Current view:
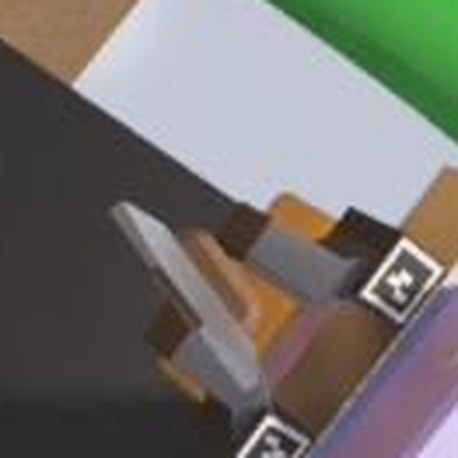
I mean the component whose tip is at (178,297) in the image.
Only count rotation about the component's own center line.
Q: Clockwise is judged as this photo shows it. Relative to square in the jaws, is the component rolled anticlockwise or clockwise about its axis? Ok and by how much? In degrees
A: clockwise, 18 degrees
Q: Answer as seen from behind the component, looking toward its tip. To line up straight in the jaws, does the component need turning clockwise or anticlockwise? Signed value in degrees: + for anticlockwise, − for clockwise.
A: -18
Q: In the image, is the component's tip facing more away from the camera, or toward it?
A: toward
